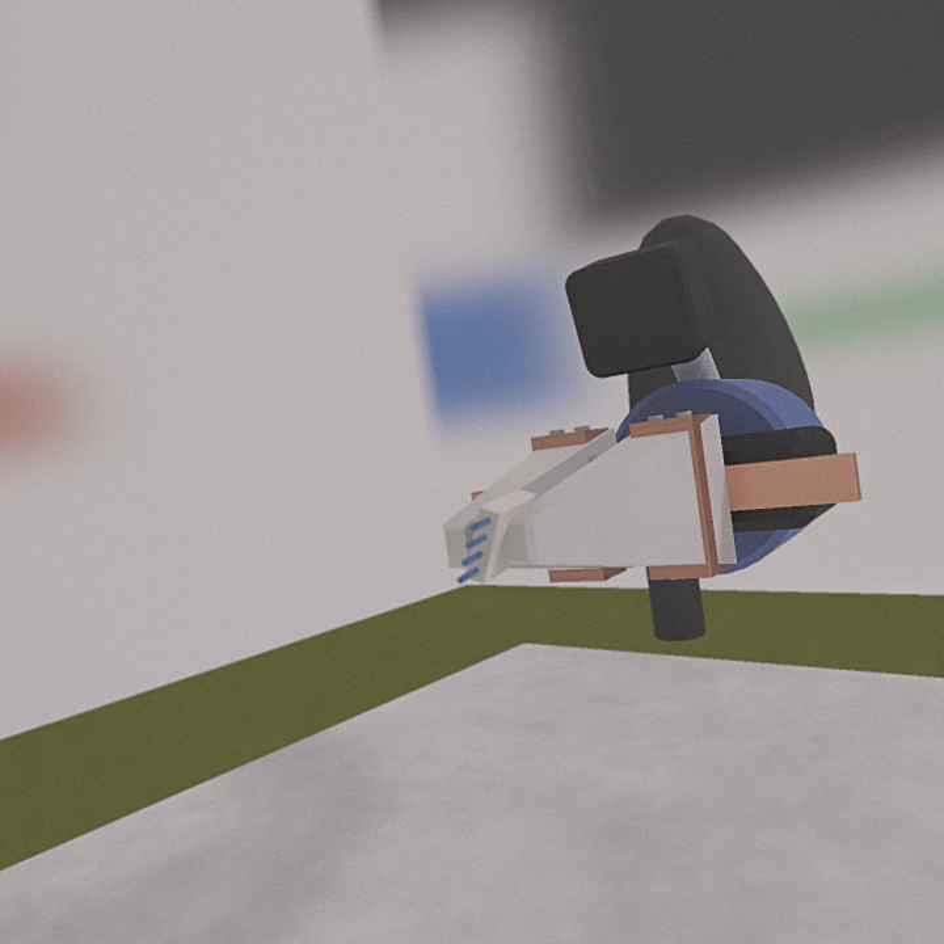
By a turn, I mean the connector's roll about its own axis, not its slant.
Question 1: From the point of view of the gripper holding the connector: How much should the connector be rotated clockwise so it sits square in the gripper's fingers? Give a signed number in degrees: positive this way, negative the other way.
24

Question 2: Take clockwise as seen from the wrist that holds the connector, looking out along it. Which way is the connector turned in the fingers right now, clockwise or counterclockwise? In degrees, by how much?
24 degrees counterclockwise

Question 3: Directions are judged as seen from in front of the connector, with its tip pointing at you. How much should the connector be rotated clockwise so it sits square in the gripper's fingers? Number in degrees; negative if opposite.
-24
